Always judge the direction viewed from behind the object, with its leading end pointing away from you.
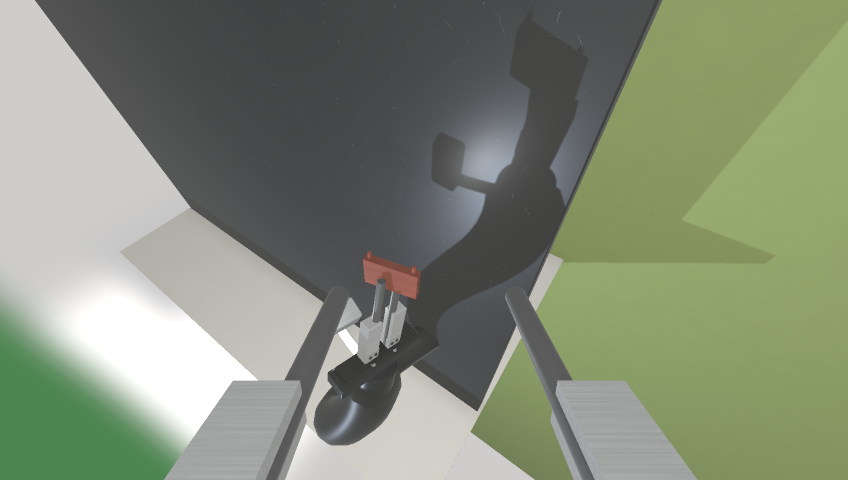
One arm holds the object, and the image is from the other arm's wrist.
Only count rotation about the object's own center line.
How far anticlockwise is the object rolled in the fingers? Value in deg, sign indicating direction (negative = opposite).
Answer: -26.5

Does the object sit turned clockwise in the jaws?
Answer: Yes
